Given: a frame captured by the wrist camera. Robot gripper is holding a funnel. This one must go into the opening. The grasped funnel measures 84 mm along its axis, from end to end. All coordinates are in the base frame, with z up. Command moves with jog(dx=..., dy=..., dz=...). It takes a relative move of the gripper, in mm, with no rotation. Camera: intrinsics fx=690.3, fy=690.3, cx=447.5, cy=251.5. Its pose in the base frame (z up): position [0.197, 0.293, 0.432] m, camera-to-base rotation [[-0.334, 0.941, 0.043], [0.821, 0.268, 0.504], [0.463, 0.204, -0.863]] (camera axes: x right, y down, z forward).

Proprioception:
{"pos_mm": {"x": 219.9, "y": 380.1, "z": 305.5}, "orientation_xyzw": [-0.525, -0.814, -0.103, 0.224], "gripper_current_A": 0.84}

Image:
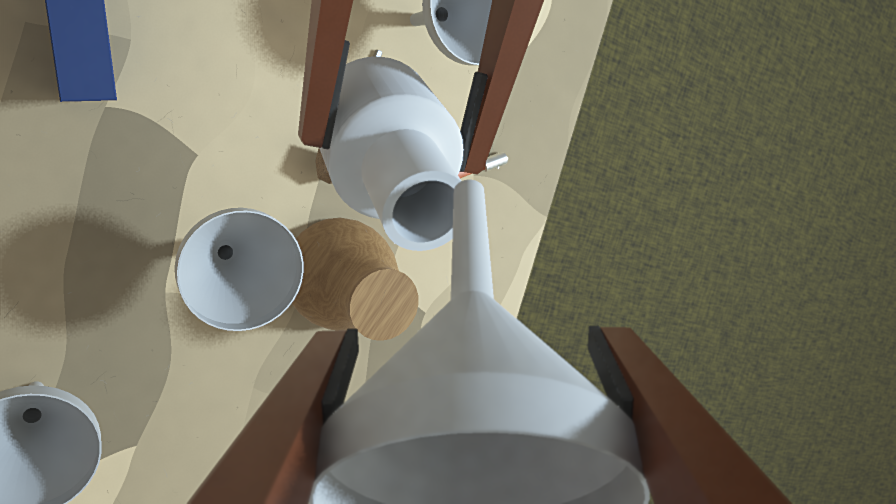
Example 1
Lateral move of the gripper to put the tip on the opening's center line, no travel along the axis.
jog(dx=11.0, dy=-4.7, dz=-4.5)
